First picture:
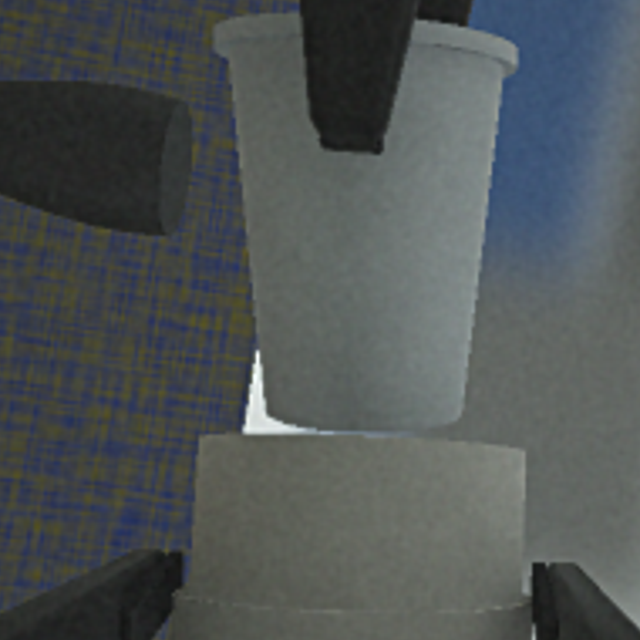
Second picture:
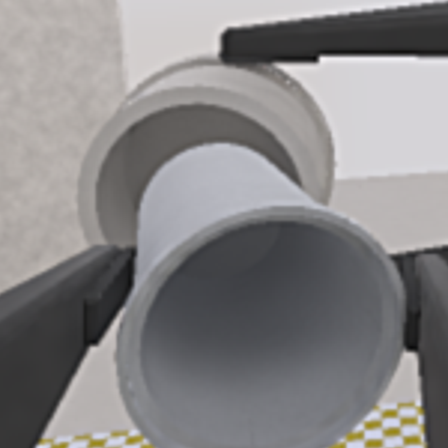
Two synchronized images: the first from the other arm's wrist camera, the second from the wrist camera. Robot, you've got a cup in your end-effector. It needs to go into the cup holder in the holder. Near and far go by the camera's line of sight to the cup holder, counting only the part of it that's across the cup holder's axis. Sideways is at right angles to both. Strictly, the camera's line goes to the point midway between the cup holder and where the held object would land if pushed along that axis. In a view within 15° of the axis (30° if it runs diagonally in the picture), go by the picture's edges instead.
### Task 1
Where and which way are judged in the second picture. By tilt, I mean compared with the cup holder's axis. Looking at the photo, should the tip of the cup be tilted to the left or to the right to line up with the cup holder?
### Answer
To the right.

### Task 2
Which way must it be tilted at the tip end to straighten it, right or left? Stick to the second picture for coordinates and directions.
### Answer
right

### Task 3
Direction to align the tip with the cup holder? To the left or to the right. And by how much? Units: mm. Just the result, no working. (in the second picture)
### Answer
3 mm left
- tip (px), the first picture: (364, 410)
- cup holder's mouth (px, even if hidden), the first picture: (366, 447)
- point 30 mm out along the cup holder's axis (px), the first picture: (378, 214)
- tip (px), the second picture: (216, 214)
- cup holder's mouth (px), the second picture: (200, 203)
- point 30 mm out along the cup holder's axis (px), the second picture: (156, 281)
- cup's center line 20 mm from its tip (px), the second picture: (237, 264)
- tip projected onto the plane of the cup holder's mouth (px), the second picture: (220, 205)
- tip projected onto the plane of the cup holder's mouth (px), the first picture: (362, 445)

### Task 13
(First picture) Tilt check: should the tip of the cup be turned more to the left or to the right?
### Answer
left

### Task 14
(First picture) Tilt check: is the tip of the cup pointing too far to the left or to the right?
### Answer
right
